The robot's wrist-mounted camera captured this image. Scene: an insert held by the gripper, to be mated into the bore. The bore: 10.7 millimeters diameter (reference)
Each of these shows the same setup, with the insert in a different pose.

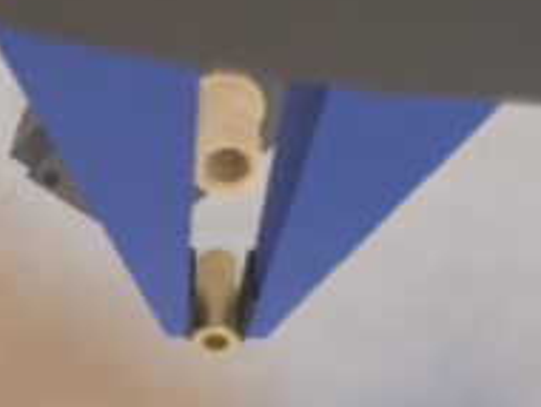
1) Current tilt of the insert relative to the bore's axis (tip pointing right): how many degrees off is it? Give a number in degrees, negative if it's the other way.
2.3
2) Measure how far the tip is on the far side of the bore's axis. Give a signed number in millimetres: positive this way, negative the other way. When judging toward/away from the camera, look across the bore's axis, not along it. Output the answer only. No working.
12.6
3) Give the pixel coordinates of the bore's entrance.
x=226, y=169

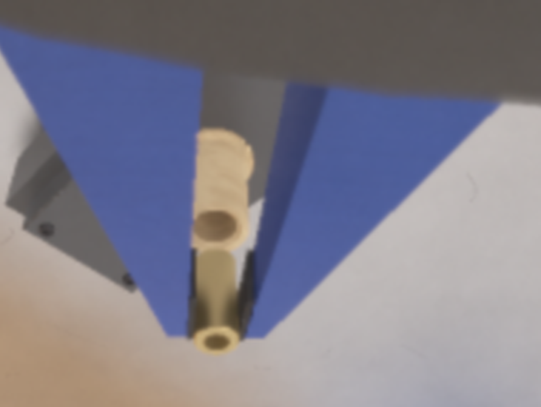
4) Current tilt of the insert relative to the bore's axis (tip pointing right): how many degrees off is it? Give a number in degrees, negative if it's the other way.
0.0
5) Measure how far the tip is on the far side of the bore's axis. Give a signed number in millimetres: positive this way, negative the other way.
0.0
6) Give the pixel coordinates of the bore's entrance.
x=214, y=229

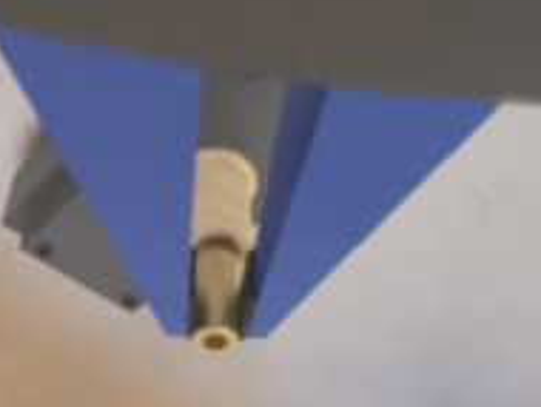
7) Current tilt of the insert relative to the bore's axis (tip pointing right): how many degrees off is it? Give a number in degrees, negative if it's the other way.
1.7
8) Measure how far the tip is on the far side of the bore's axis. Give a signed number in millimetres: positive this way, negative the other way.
0.1
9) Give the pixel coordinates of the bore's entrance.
x=217, y=255

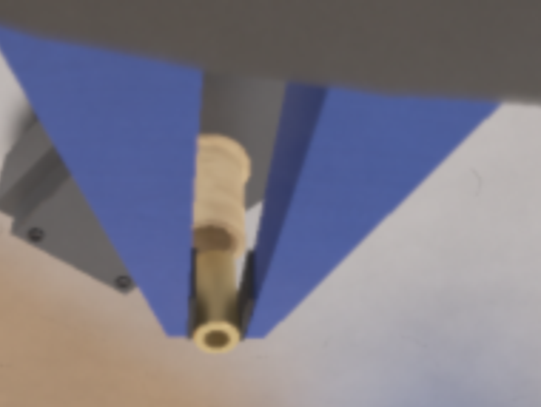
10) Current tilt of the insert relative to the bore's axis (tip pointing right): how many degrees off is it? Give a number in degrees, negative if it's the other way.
0.1
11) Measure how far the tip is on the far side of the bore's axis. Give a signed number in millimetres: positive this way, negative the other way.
3.8
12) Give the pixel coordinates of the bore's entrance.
x=209, y=244

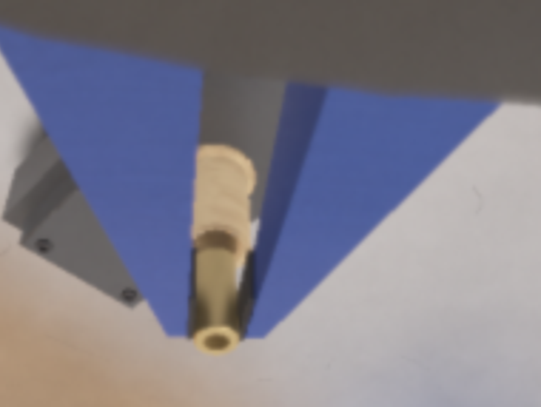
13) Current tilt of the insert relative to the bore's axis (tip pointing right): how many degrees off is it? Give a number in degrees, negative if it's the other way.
-0.1
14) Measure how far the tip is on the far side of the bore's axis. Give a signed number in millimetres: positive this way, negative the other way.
-0.1
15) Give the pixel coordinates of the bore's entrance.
x=215, y=249

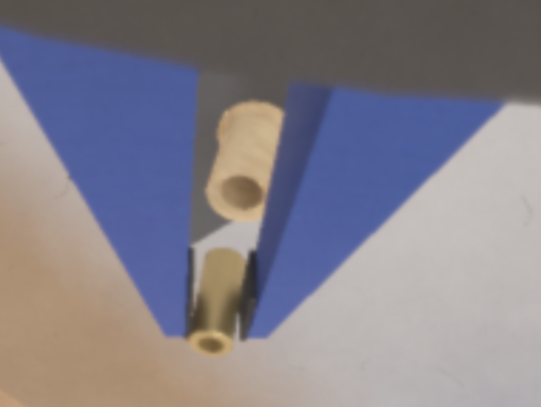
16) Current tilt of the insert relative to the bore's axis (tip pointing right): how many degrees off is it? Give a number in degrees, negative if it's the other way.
-3.9
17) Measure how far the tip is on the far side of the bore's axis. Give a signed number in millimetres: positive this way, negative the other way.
4.5
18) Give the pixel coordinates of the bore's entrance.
x=241, y=195

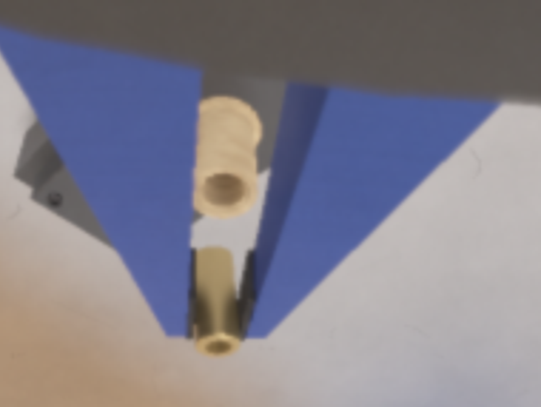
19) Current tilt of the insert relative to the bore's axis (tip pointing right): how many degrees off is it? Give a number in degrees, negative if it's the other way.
-2.5
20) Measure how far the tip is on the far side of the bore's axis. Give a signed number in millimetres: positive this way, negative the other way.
2.8
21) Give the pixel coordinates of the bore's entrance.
x=223, y=193

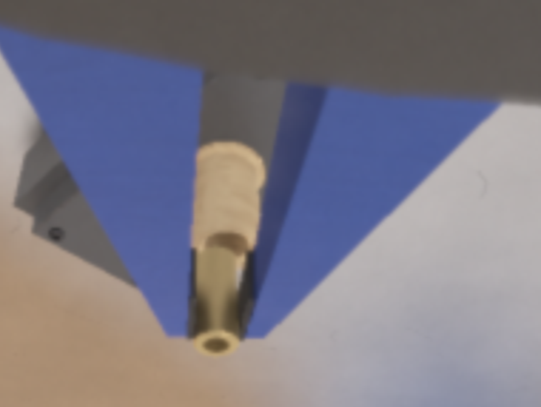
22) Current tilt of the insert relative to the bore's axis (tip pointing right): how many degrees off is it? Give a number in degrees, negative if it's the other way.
0.1
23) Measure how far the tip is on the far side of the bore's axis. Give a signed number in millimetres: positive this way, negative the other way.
-5.2
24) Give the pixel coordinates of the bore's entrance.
x=226, y=249
